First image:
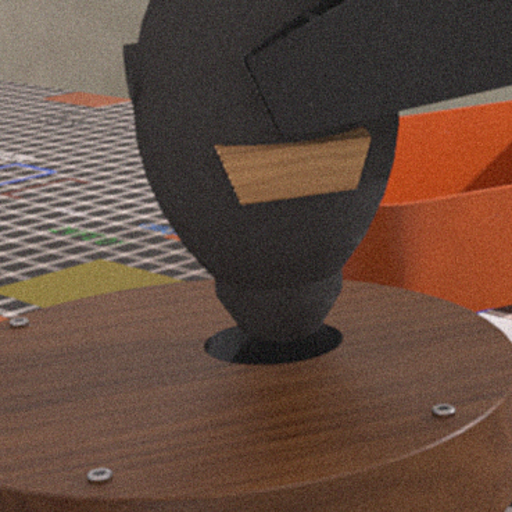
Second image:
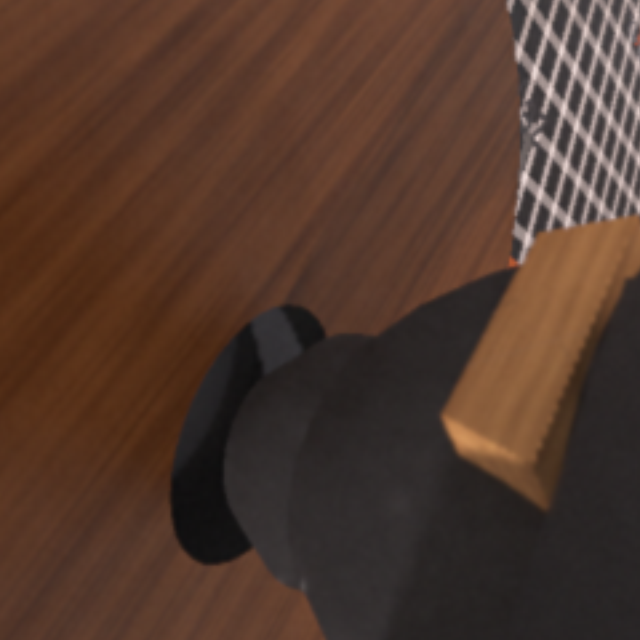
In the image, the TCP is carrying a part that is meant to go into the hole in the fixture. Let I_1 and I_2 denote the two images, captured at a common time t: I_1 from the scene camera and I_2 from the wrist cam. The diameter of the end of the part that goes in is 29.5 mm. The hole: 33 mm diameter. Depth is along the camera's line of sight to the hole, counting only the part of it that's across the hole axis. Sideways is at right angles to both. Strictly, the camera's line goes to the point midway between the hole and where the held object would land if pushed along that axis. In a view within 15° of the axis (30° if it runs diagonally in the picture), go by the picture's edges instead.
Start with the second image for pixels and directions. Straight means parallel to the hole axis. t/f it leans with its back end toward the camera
true

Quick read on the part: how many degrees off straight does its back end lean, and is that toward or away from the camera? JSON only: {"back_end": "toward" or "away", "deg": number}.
{"back_end": "toward", "deg": 8}

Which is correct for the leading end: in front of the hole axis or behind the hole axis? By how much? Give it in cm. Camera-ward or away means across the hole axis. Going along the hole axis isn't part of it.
in front, 0.21 cm

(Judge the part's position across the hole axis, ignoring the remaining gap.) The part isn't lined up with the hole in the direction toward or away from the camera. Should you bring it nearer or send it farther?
Farther
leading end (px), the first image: (281, 321)
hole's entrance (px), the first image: (273, 341)
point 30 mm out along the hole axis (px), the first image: (265, 217)
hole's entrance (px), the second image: (259, 429)
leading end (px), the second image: (278, 445)
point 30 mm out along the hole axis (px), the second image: (451, 498)
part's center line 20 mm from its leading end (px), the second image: (402, 468)
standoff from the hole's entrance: 0.51 cm
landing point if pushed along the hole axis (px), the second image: (248, 434)
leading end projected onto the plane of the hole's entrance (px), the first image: (282, 341)
